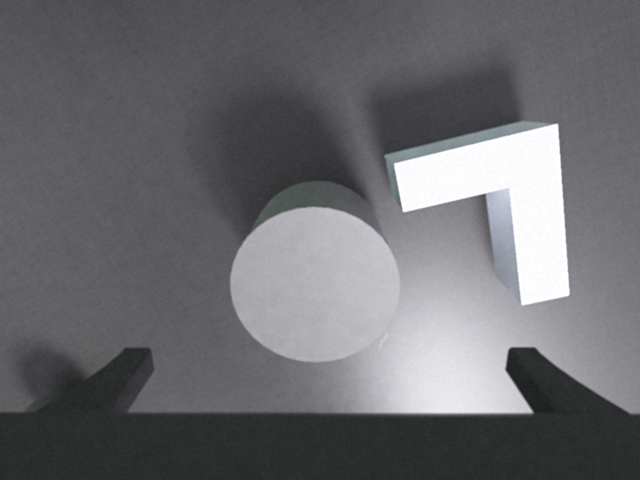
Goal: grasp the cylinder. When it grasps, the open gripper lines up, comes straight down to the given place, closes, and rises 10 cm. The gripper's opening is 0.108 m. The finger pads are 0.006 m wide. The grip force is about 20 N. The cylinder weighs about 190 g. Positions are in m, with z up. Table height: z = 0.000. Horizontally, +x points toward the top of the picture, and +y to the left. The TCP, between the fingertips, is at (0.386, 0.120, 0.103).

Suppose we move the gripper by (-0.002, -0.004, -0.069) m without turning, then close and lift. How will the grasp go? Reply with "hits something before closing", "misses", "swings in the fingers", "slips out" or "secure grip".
secure grip

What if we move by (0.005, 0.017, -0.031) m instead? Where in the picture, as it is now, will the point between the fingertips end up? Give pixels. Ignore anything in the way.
(284, 299)

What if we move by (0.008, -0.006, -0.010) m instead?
(347, 319)

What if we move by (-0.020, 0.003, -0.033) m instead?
(320, 351)

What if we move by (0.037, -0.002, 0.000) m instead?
(336, 244)
